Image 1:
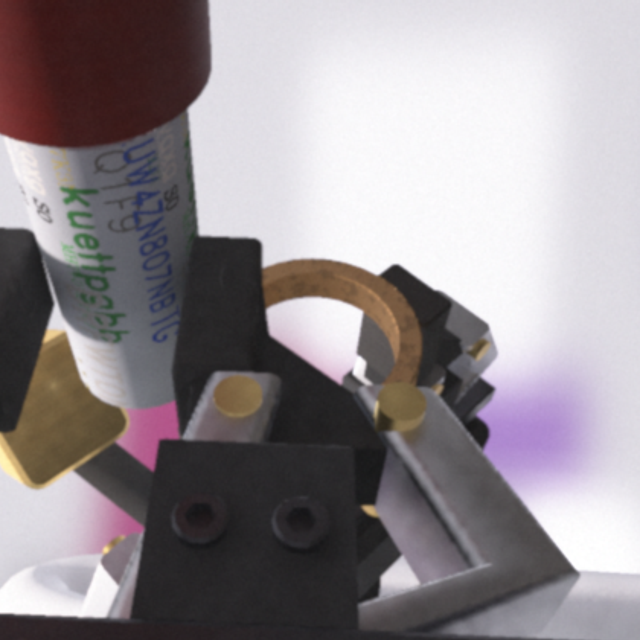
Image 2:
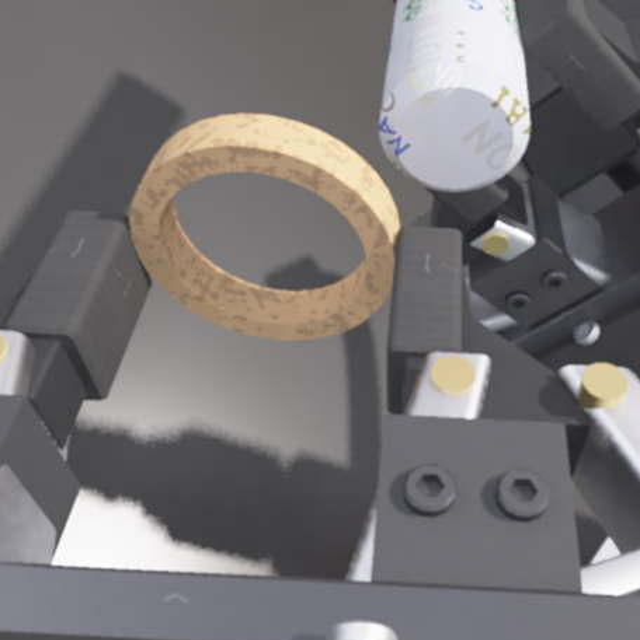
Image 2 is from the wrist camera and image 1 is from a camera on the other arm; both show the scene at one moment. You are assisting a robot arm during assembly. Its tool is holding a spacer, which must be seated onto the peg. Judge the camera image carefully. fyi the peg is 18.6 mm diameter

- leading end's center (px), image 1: (313, 337)
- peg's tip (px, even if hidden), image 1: (145, 361)
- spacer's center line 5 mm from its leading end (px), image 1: (313, 356)
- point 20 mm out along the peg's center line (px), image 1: (159, 432)
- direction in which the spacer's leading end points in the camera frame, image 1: [-0.02, -0.58, -0.82]
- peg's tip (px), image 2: (453, 140)
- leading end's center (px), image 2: (274, 222)
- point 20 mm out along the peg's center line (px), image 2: (451, 251)
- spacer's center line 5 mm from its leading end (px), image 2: (266, 248)
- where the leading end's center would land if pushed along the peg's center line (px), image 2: (278, 207)
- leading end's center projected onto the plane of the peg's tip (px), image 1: (314, 324)
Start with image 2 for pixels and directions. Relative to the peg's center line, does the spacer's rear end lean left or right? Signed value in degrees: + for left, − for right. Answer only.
2
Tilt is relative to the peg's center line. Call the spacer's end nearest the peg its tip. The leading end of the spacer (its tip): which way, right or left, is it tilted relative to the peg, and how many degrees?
Right, 2°
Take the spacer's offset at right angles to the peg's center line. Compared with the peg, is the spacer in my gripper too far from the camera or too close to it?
It's too far from the camera.
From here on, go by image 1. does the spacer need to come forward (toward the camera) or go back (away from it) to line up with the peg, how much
forward, 5.5 mm
